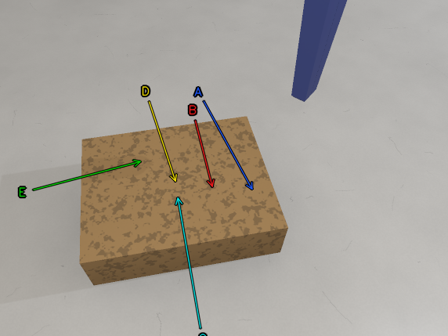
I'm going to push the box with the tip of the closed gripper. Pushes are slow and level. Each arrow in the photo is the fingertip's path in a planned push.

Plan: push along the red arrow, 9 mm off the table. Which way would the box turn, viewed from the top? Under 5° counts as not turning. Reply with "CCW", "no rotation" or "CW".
CW

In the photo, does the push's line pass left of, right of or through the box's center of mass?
Right of it

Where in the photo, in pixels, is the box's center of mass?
(176, 193)

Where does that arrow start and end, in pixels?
From (195, 120) to (212, 186)
